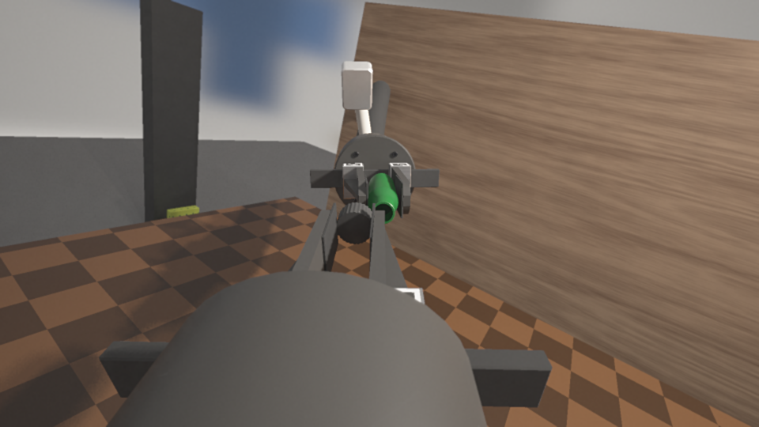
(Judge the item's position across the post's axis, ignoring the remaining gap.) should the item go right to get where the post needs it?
yes
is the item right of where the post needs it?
no
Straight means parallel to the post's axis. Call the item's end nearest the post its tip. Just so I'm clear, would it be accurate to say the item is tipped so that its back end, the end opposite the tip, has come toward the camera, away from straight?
No
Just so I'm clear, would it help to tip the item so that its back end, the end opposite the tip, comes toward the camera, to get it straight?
Yes
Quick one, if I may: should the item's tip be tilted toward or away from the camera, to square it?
Away
